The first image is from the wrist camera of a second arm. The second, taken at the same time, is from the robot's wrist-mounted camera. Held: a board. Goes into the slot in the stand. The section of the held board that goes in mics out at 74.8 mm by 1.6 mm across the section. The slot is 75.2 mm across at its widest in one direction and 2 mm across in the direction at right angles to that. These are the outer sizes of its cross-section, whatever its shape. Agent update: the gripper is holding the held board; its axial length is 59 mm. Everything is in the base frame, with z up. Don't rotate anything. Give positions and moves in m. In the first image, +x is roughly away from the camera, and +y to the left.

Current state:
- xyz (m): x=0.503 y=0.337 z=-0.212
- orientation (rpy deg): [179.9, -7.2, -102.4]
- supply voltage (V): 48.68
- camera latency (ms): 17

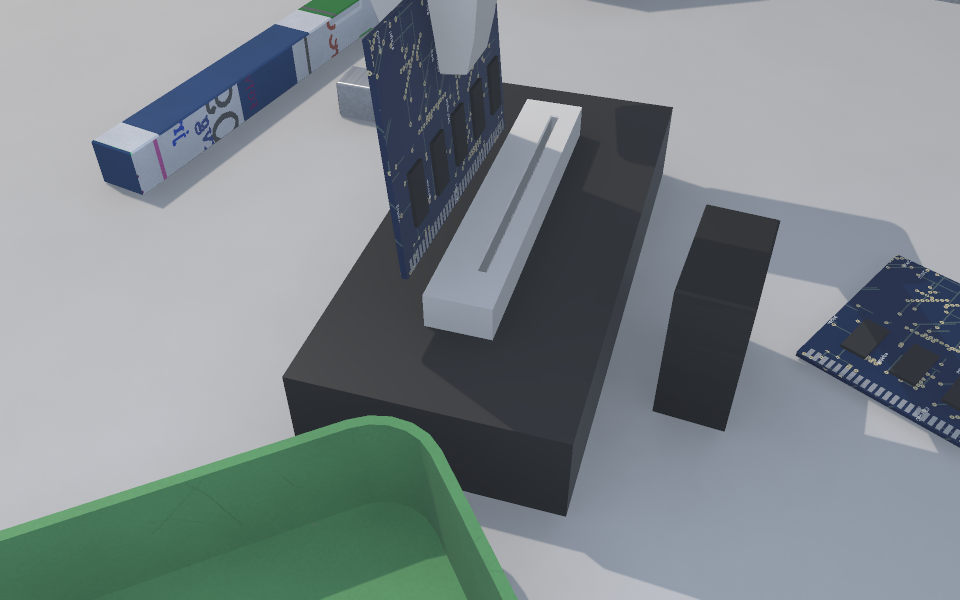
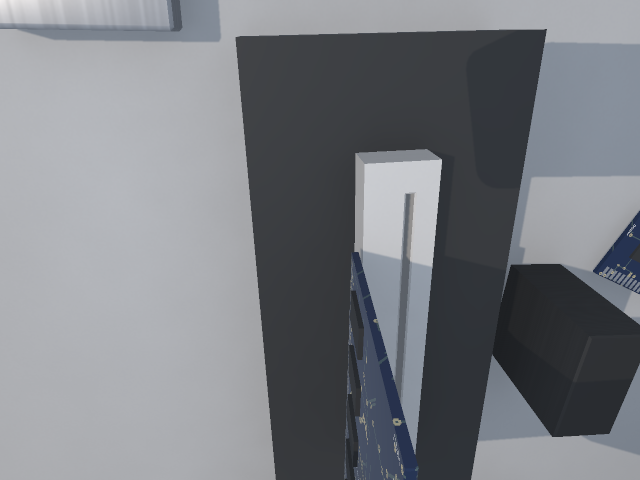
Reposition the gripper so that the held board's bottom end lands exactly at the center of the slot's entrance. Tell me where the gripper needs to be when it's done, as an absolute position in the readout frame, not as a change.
x=0.513 y=0.321 z=-0.214
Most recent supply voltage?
48.68 V
